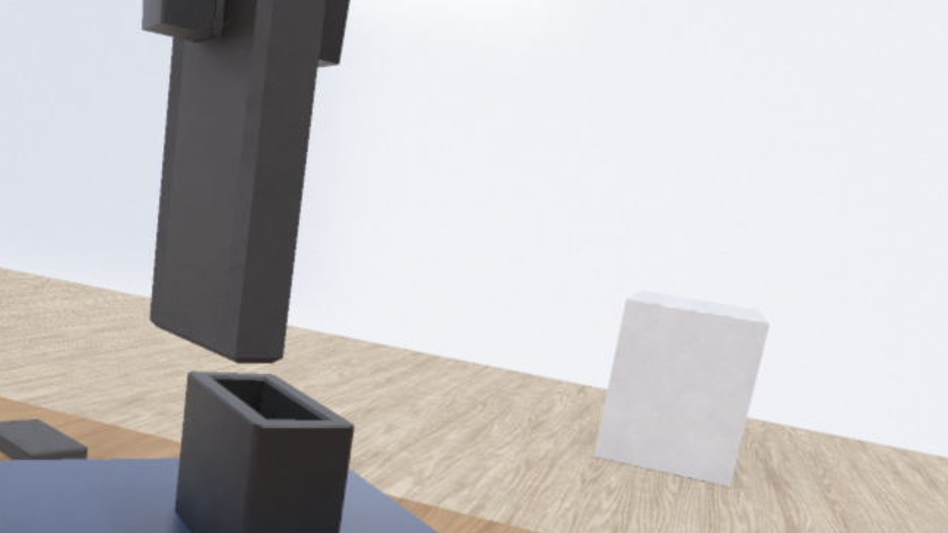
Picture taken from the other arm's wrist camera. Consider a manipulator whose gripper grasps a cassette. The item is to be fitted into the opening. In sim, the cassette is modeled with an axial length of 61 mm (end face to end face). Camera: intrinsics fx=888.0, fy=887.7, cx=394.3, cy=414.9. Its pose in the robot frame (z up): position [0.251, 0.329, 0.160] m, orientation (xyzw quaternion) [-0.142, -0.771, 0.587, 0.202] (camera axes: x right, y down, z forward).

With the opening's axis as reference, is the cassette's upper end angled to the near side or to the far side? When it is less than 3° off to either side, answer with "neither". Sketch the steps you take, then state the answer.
If it were straight, the cassette would be seen about 80° from end-on
It's seen about 80° from end-on
Its upper end leans 80 - 80 = 0°
Answer: neither
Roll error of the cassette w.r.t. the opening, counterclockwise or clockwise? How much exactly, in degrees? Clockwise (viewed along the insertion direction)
counterclockwise, 10°
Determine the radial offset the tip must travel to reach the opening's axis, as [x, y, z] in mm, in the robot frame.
[-19.6, -21.9, 0.0]
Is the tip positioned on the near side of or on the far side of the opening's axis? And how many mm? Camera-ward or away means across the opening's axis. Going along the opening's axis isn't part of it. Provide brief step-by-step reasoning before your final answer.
Tip at [211, 344], opening at [265, 396]
Gap along the axis ≈ 14.7 mm
Pushed straight in, it lands at [204, 423]
Its miss has a component of 33.4 px to the near side
Scale that way ≈ 1.23 px/mm
Offset = 33.4 / 1.23 = 27.2 mm
Answer: near side, 27.2 mm
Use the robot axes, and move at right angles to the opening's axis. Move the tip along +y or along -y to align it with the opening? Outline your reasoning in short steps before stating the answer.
Move right ≈ 11.3 mm, along [-0.94, 0.33, 0.00]
Move to the far side ≈ 27.1 mm, along [-0.33, -0.94, 0.00]
y: 11.3 × 0.33 + 27.1 × -0.94 = -21.7 mm
Answer: -y
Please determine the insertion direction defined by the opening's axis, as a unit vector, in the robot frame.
[0.00, 0.00, -1.00]
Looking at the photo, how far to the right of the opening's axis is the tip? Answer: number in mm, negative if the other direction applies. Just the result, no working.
-11.3
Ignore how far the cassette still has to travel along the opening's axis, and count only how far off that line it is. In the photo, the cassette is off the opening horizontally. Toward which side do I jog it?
The right side
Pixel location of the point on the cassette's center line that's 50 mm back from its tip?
[241, 47]
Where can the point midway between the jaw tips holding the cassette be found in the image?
[242, 47]
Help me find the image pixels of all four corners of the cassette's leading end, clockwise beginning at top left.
[157, 327], [190, 328], [272, 363], [237, 363]
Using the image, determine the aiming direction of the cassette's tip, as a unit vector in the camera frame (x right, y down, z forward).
[-0.15, 0.96, 0.23]
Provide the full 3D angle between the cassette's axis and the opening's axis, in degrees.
0°
